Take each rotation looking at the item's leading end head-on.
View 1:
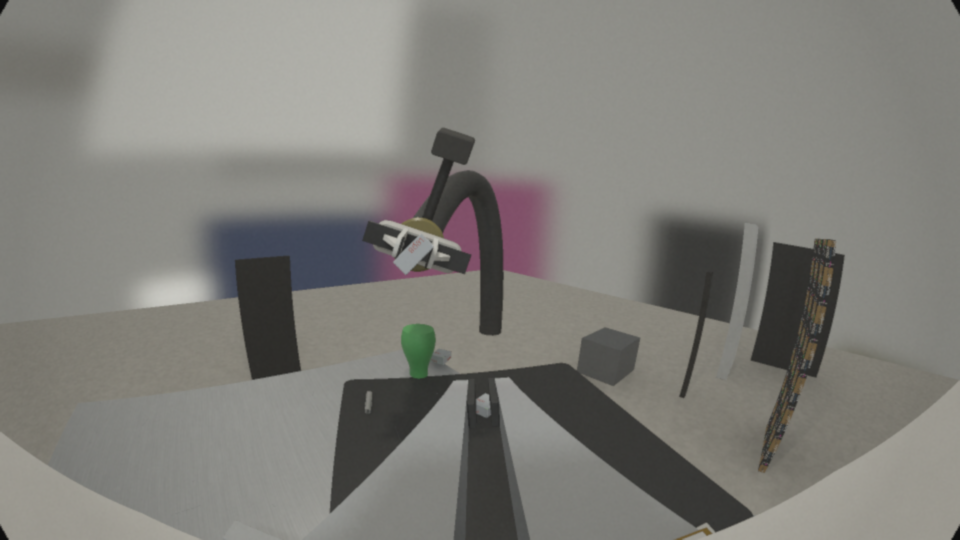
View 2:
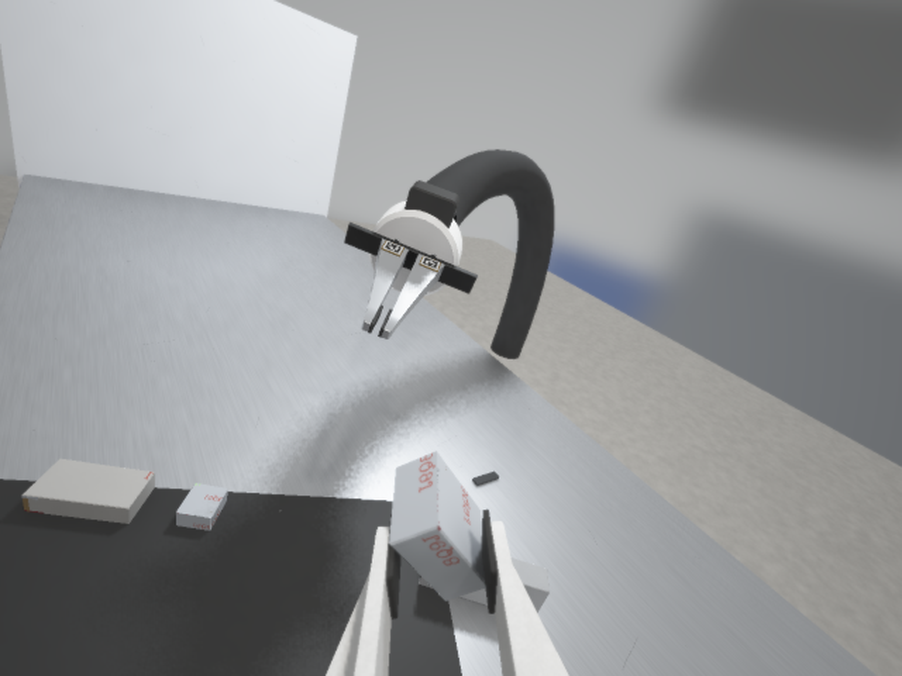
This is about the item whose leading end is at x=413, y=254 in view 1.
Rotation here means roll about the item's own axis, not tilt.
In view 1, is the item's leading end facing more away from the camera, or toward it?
toward

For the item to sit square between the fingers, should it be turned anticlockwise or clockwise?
anticlockwise

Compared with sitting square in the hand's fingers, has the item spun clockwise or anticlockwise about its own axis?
clockwise
